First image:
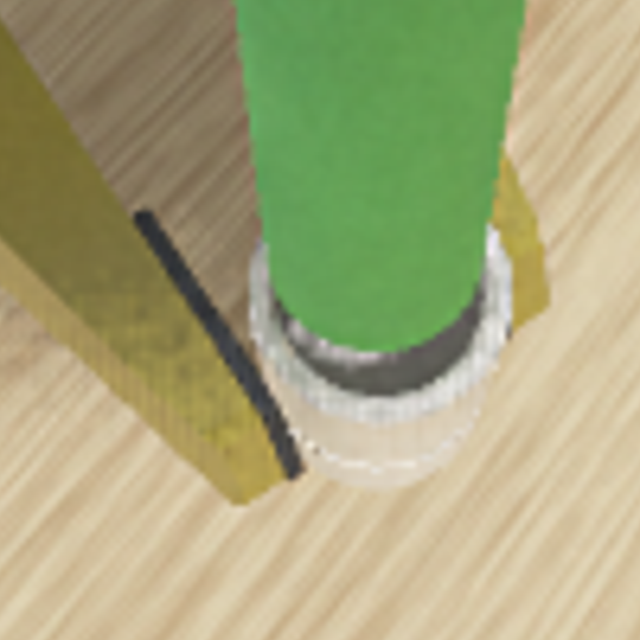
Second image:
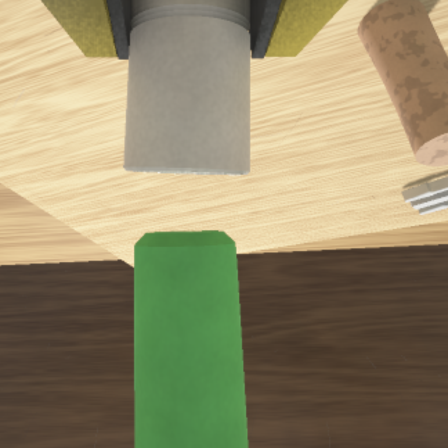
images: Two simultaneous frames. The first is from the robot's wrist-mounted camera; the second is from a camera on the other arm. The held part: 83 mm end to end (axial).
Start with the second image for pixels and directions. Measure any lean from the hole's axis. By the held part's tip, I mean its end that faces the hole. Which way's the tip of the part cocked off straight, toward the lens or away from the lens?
Away
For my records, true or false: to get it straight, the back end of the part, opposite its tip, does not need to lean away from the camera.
False
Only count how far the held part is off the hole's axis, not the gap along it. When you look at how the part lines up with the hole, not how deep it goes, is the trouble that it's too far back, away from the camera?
No
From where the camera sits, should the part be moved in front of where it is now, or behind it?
behind
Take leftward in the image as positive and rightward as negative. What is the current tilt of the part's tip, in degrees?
3.4°
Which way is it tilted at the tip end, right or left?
left
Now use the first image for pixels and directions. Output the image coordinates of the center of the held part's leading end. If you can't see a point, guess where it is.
x=374, y=253
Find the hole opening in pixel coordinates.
x=380, y=289
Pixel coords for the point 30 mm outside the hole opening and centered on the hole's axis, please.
x=384, y=170
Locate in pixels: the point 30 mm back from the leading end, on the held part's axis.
x=379, y=62
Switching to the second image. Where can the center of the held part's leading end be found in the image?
x=184, y=231
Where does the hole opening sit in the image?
x=186, y=172
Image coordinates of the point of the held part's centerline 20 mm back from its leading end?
x=189, y=390
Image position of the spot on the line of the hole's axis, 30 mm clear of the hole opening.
x=180, y=396
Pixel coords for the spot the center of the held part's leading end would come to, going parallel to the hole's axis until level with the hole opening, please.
x=185, y=172
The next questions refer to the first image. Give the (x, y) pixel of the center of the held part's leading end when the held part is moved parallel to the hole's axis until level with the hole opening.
x=373, y=282
